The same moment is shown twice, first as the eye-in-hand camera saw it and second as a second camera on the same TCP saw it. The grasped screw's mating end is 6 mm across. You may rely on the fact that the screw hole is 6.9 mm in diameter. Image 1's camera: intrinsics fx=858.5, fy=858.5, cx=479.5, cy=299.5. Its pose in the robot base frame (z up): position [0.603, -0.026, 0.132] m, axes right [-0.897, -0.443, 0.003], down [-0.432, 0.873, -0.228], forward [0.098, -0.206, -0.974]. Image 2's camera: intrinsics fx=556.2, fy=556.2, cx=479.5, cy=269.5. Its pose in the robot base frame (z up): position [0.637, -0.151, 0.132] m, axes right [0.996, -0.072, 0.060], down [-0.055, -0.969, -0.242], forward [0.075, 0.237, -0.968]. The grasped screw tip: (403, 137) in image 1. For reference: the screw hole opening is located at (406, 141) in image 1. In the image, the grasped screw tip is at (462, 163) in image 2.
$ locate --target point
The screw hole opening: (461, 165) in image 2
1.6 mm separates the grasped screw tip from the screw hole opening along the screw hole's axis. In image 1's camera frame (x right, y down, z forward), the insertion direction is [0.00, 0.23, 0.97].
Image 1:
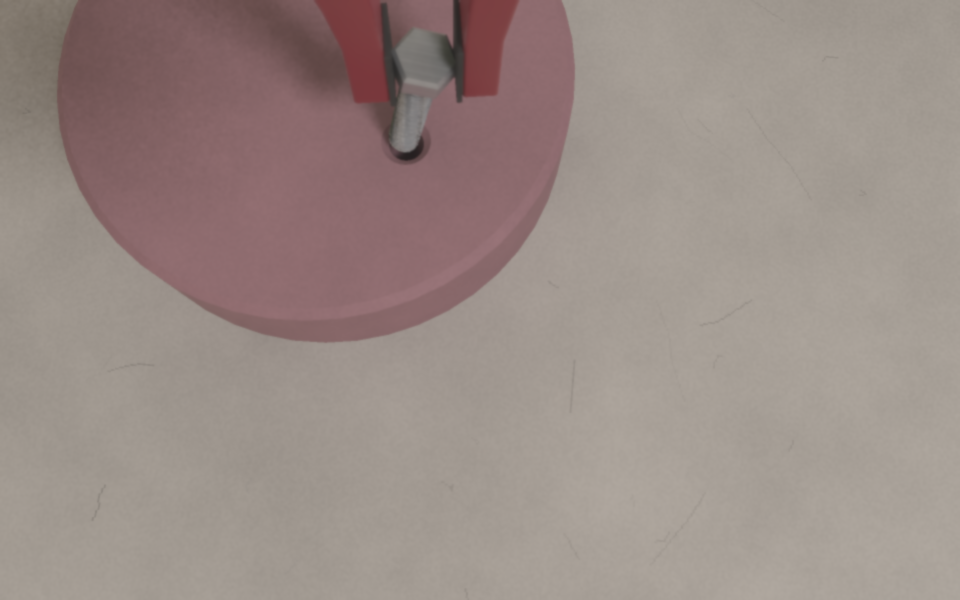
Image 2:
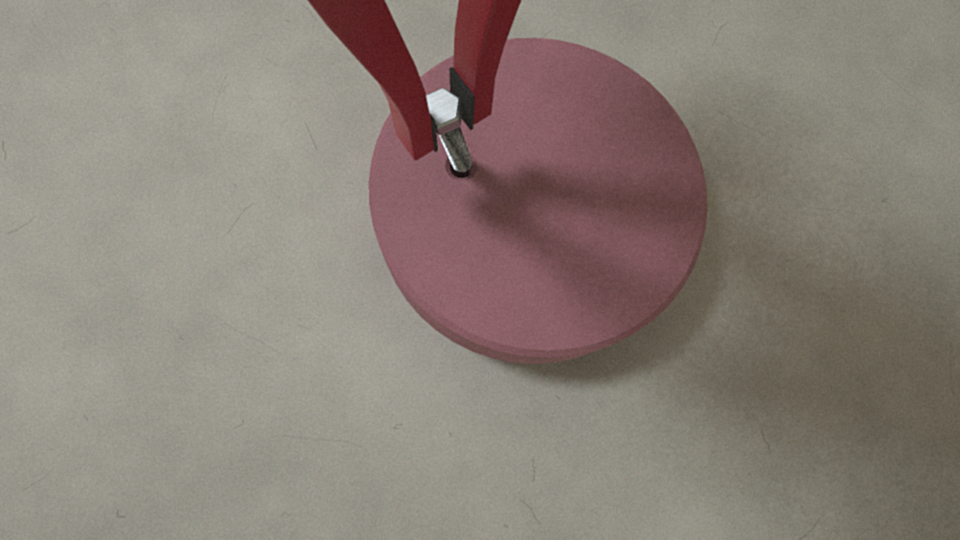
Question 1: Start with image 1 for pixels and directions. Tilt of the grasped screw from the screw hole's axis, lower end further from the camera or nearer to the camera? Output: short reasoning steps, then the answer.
Lower end at (403, 137)
30 mm back along its center line: (422, 70)
If it were straight, that would be at (388, 59)
The difference has a component of 14.8 px nearer to the camera
At about 5.74 px/mm, that's 14.8 / 5.74 = 2.6 mm
Its top leans asin(2.6 / 30) = 5° that way, so its lower end points further from the camera
Answer: further
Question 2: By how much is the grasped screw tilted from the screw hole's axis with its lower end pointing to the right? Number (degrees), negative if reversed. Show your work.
Lower end at (403, 137)
30 mm back along its center line: (422, 70)
If it were straight, that would be at (388, 59)
The difference has a component of 31.3 px to the right
At about 6.3 px/mm, that's 31.3 / 6.3 = 5.0 mm
Its top leans asin(5.0 / 30) = 10° that way, so its lower end points to the left
Answer: -10
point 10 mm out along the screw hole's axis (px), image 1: (401, 119)
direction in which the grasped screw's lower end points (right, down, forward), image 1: [-0.18, 0.17, 0.97]
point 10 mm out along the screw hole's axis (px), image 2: (462, 150)
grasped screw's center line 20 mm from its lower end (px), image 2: (450, 134)
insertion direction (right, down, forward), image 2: [-0.06, 0.24, 0.97]
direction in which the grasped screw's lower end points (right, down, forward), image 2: [0.12, 0.19, 0.97]
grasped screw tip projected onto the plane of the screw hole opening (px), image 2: (462, 165)
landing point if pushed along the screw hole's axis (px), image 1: (404, 141)
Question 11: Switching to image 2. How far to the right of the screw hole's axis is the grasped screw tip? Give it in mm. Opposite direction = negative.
0.3
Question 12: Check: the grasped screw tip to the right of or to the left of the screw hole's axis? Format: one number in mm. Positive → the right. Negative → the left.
0.3
